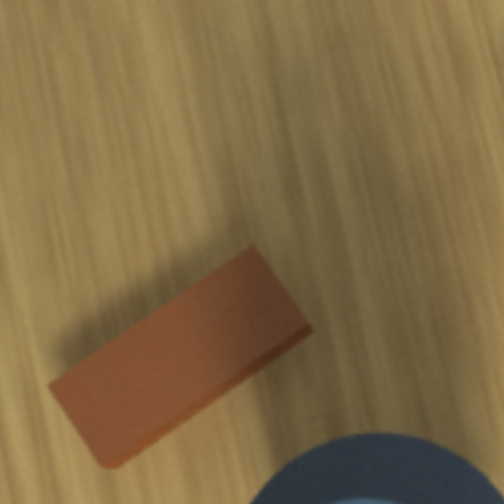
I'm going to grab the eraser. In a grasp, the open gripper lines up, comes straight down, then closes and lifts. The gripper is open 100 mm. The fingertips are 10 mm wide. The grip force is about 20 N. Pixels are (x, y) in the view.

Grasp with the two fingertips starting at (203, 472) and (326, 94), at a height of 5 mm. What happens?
It slips out as the fingers close.
